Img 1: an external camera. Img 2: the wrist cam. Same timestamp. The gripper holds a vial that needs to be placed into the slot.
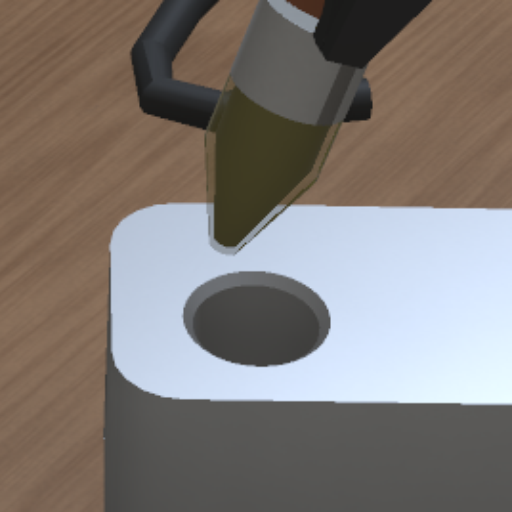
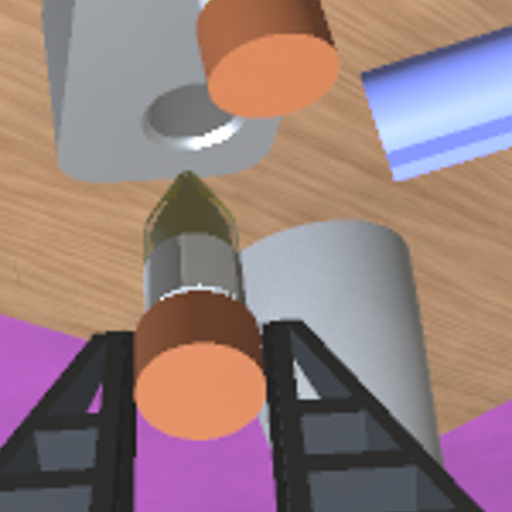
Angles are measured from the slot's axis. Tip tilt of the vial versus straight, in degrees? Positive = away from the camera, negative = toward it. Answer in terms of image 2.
+20°
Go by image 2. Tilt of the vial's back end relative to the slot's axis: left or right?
Left
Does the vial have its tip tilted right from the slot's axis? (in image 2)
Yes
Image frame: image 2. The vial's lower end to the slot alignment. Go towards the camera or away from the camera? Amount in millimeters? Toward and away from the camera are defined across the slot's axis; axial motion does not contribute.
Towards, 3.4 mm
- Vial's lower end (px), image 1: x=222, y=246
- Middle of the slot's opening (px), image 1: x=256, y=318
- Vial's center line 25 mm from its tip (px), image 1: x=308, y=44
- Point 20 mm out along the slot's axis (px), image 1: x=268, y=170
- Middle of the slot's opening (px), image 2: x=195, y=116
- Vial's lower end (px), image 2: x=187, y=179
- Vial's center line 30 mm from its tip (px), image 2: x=197, y=331
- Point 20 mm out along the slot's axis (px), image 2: x=219, y=235
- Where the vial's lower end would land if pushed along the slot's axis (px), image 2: x=178, y=133
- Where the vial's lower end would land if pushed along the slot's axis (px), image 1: x=219, y=305
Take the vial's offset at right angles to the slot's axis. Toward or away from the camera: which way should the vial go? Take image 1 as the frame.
Toward the camera
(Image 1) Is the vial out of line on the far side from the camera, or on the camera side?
On the far side from the camera, 1.6 mm.
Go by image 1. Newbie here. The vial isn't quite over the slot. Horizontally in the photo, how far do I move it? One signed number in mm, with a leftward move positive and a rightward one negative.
-4.2 mm
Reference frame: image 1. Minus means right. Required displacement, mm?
-4.2 mm
